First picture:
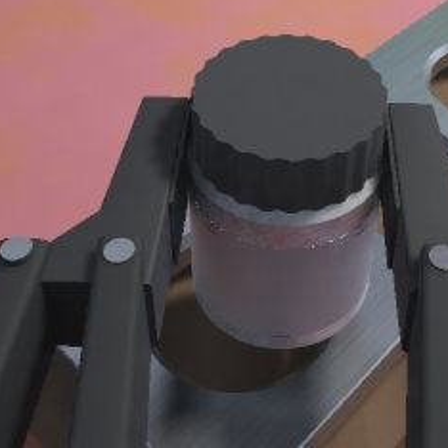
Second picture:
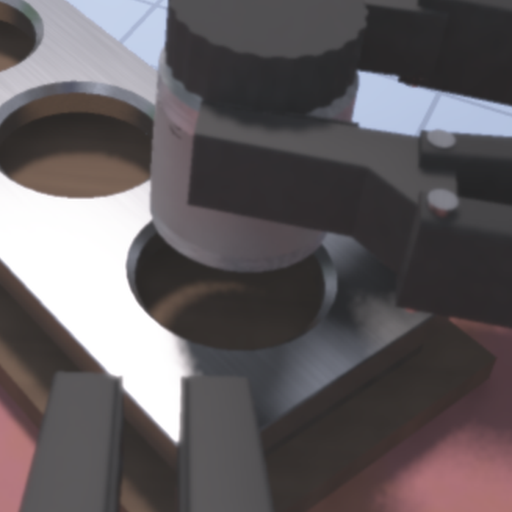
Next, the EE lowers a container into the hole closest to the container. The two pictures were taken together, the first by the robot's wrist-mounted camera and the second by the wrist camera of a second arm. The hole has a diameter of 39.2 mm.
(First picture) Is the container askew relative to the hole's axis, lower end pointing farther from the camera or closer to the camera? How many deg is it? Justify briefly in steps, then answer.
If it were straight, the container would be seen about 38° from end-on
It's seen about 38° from end-on
Its rear end leans 38 - 38 = 0°
So: 0 degrees
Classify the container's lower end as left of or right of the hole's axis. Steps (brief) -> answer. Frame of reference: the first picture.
Lower end at (280, 275), hole at (240, 297)
Gap along the axis ≈ 7.4 mm
Pushed straight in, it lands at (280, 297)
Its miss has a component of 39.6 px right
Scale that way ≈ 4.65 px/mm
Offset = 39.6 / 4.65 = 8.5 mm
So: right
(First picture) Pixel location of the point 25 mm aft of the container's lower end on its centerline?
(285, 191)
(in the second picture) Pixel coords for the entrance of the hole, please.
(231, 270)
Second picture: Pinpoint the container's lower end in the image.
(238, 215)
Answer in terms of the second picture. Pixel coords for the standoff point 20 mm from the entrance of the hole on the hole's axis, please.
(241, 196)
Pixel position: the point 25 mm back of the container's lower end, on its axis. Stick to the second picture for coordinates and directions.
(252, 117)
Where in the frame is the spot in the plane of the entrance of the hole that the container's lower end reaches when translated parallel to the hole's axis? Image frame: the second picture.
(235, 241)
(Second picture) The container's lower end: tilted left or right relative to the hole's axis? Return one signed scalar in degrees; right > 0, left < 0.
0
